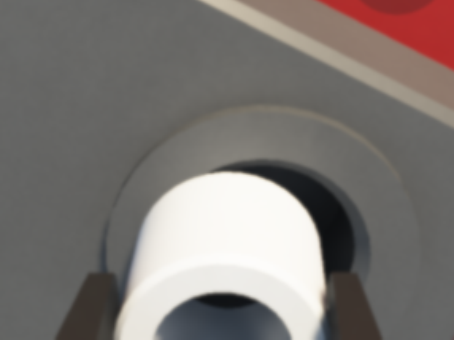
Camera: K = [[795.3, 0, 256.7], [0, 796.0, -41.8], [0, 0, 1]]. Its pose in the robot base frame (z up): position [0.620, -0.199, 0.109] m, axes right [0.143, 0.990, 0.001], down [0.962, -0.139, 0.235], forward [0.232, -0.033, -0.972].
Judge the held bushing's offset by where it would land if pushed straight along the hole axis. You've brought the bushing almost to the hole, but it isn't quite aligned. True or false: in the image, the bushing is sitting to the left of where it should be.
True
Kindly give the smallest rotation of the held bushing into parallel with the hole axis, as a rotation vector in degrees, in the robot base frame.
[0, 0, 0]
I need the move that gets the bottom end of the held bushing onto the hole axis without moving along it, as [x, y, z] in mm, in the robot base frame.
[0.8, 4.2, 0.0]
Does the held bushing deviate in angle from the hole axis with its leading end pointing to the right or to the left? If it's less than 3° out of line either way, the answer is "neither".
neither
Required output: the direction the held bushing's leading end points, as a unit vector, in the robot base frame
[0.00, 0.00, -1.00]
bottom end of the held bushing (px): (228, 256)
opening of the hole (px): (263, 257)
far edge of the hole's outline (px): (261, 337)
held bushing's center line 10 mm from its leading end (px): (225, 310)
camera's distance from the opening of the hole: 10.4 cm
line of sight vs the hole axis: 34°
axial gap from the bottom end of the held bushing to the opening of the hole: 0.1 mm
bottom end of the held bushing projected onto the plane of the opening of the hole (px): (228, 255)
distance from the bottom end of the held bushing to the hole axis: 4.3 mm
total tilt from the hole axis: 0°
